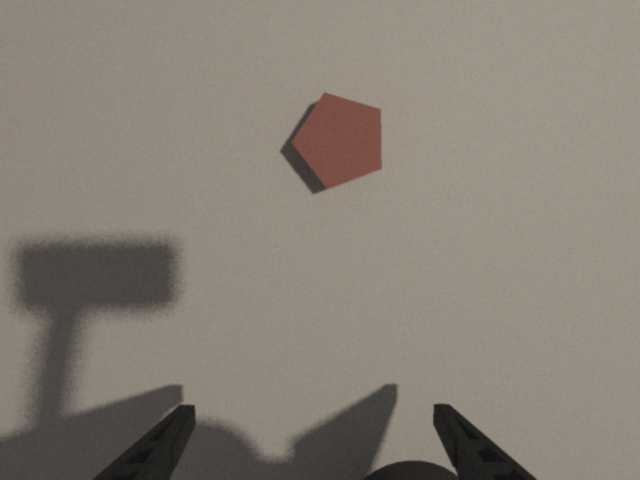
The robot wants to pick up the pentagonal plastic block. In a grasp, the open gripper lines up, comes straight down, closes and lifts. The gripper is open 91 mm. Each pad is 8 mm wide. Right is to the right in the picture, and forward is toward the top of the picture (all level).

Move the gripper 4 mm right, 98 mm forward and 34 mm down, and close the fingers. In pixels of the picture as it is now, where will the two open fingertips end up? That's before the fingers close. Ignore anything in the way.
(217, 156) and (432, 157)

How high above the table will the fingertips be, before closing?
5 mm

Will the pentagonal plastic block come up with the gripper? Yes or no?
Yes

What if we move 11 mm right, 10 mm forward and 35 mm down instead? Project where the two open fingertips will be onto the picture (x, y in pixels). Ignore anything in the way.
(238, 353) and (438, 352)

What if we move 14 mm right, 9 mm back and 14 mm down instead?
(239, 416) and (457, 415)

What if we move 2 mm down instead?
(197, 411) and (432, 410)

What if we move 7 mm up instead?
(191, 424) and (437, 423)
